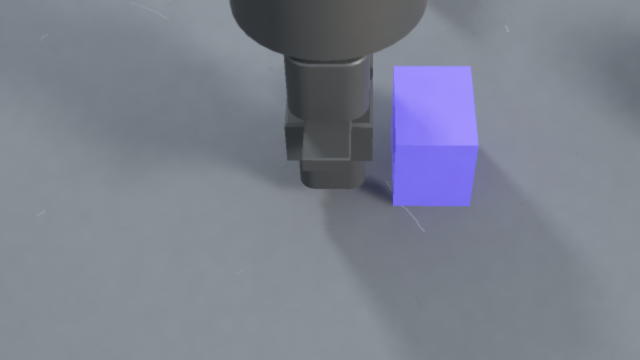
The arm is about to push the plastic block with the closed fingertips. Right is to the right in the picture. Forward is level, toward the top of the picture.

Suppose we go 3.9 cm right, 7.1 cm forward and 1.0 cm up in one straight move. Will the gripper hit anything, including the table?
Yes.
